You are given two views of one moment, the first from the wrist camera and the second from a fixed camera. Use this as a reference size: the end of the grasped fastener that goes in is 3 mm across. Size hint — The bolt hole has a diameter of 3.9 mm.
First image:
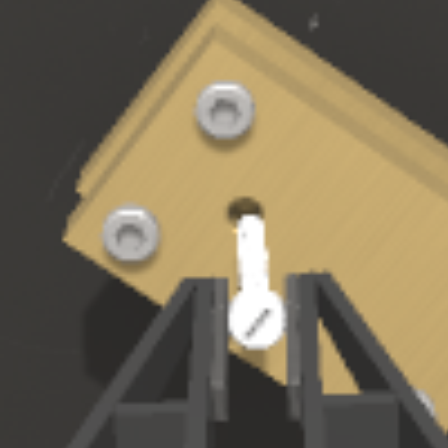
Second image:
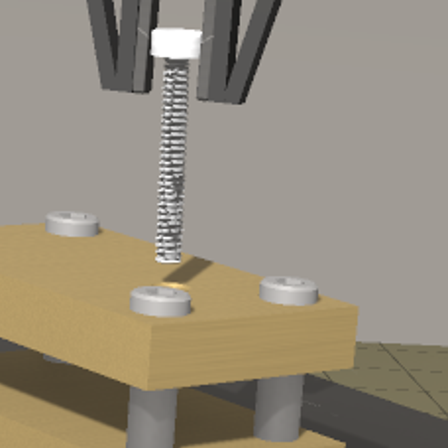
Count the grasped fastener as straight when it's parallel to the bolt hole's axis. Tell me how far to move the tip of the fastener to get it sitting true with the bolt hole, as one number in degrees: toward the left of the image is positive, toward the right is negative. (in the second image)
2°
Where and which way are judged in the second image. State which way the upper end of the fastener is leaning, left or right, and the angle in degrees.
Left, 2 degrees
